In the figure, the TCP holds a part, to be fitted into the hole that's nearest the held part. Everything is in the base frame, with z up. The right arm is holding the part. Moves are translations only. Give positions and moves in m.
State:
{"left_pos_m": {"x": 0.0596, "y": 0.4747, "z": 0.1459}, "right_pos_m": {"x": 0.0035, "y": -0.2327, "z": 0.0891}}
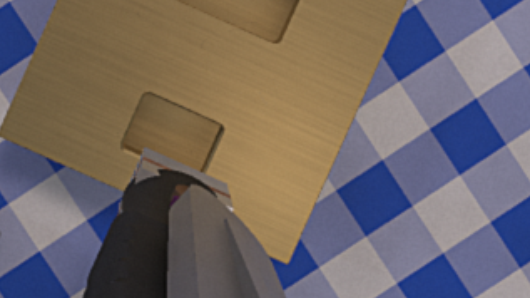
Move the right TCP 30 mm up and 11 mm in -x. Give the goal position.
{"x": -0.0075, "y": -0.2327, "z": 0.1191}
